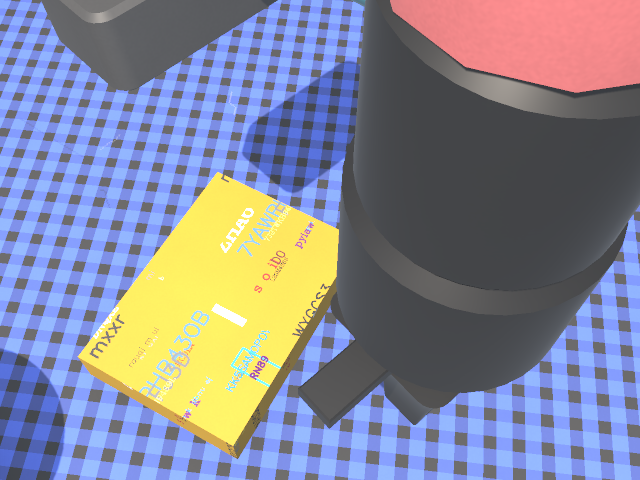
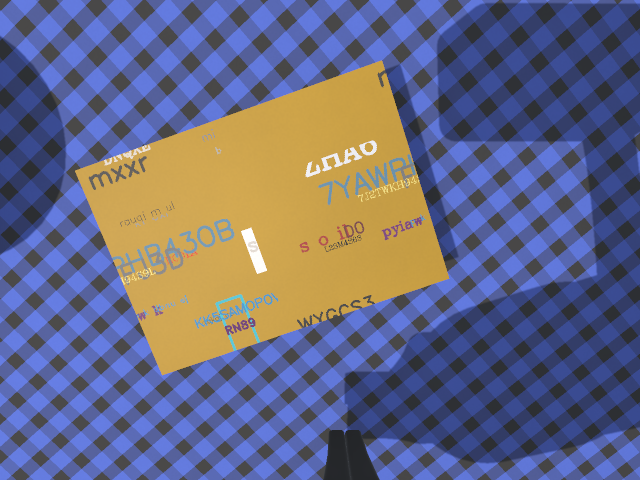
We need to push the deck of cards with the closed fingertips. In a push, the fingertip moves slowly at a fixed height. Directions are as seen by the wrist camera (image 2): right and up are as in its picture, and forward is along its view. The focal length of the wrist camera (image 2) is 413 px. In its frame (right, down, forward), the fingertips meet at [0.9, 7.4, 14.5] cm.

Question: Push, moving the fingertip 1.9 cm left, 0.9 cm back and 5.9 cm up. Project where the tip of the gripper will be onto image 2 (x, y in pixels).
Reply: [288, 283]

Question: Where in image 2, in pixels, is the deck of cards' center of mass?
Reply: [269, 222]

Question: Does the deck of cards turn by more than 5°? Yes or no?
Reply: No

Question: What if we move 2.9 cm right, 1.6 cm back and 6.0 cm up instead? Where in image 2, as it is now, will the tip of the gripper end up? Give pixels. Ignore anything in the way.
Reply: [439, 283]

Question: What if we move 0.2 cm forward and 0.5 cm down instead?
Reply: [343, 459]

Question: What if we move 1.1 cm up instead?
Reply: [344, 419]

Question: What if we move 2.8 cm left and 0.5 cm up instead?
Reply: [264, 434]
